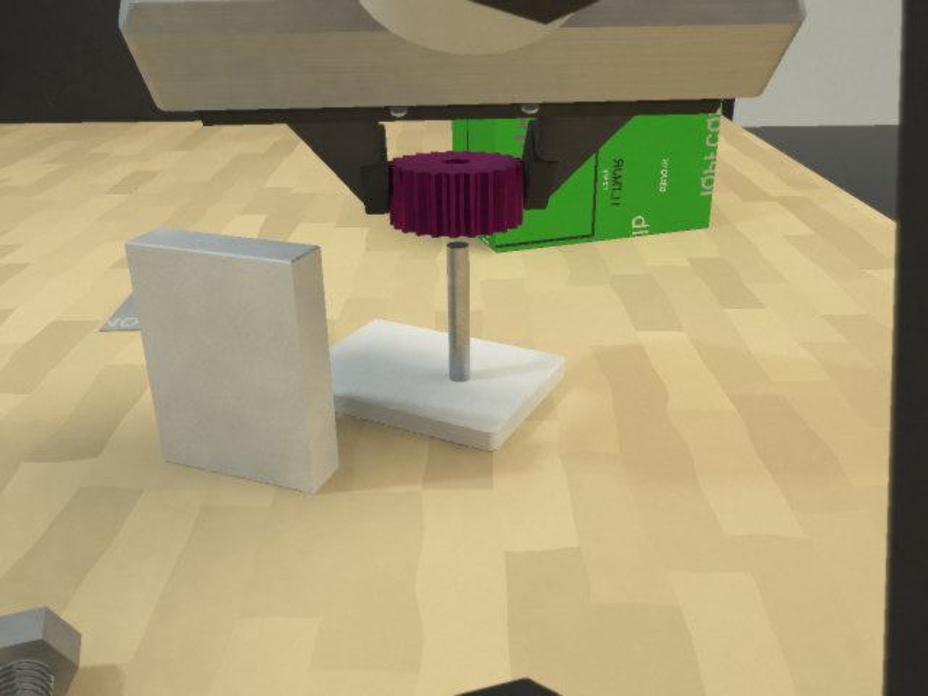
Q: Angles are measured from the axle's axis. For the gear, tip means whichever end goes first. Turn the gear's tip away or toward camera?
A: away
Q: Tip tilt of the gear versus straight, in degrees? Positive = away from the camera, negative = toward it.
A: -3°
